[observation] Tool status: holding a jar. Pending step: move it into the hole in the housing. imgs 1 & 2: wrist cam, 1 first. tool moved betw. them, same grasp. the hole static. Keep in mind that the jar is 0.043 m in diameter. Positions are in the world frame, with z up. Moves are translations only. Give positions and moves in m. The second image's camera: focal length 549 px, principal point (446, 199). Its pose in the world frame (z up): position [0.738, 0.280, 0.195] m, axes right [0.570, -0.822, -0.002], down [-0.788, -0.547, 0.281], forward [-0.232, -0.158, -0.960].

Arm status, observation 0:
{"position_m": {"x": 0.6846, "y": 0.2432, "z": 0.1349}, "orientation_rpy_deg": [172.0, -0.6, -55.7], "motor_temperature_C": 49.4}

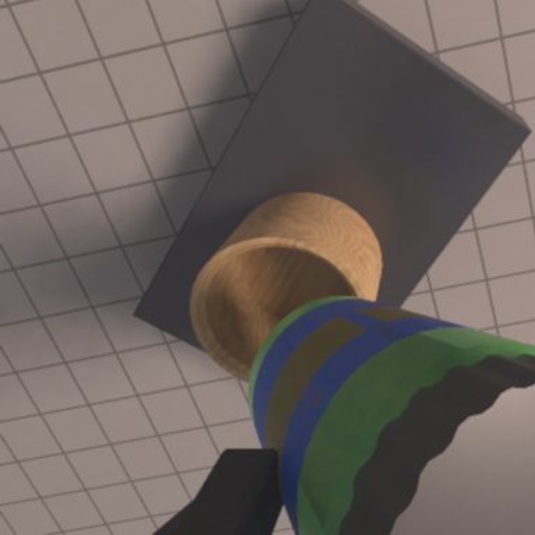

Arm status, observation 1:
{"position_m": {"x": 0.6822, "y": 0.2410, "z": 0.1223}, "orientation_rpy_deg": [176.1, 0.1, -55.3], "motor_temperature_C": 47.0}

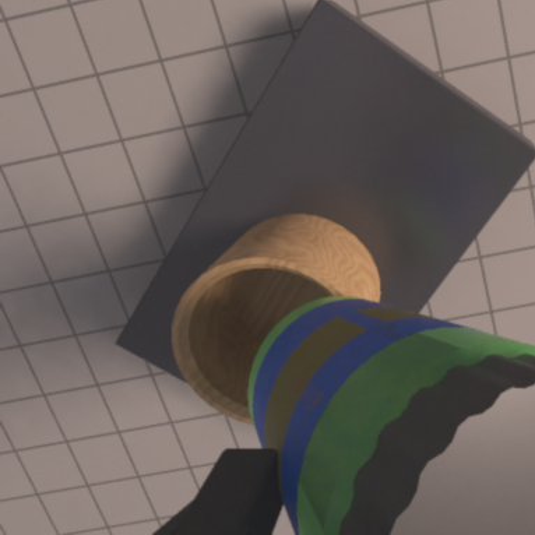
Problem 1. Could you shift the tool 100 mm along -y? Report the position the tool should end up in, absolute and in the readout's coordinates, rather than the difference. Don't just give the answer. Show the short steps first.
Now at {"x": 0.6822, "y": 0.2410, "z": 0.1223}
Move by {"x": 0.0000, "y": -0.1000, "z": 0.0000}
x: 0.6822 + 0.0000 = 0.6822
y: 0.2410 - 0.1000 = 0.1410
z: 0.1223 + 0.0000 = 0.1223
So: {"x": 0.6822, "y": 0.1410, "z": 0.1223}
